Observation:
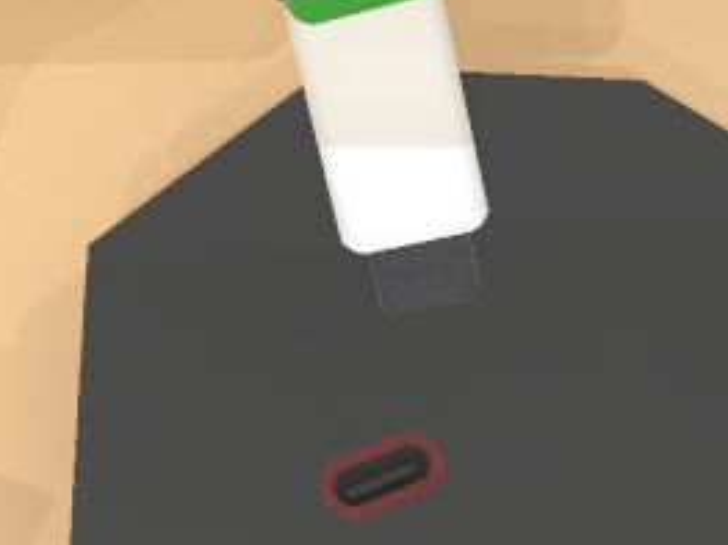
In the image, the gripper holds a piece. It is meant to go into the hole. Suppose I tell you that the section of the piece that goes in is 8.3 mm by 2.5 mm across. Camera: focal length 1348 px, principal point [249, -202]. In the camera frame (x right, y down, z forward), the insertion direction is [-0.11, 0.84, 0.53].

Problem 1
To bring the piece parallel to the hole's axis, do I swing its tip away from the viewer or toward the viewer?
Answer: Away
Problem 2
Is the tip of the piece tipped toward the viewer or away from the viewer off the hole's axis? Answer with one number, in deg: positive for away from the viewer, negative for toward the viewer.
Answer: -12
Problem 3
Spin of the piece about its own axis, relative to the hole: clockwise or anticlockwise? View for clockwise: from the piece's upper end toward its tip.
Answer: Clockwise
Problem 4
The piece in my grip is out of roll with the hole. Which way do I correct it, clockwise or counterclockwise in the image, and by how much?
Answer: Counterclockwise, by 24°.
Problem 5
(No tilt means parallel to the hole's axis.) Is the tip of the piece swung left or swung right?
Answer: It's swung right.
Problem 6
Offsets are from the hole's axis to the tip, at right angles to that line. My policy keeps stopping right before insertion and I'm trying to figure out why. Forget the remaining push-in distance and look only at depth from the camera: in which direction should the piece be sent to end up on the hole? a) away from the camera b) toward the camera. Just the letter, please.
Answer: b
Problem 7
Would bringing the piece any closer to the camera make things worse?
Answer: No
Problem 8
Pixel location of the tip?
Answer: [431, 299]
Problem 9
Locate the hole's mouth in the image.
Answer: [382, 474]
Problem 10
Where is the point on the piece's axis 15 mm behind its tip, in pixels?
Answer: [394, 136]
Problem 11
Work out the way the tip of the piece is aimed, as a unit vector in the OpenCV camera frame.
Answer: [0.23, 0.95, 0.22]
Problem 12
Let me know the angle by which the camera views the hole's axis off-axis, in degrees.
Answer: 33
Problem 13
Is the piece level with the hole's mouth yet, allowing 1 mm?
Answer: No
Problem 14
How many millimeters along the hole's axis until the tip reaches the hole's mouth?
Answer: 12.5 mm
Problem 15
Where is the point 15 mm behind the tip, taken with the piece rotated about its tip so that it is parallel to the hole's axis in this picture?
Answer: [467, 171]
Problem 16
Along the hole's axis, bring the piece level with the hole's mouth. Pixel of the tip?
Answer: [405, 392]
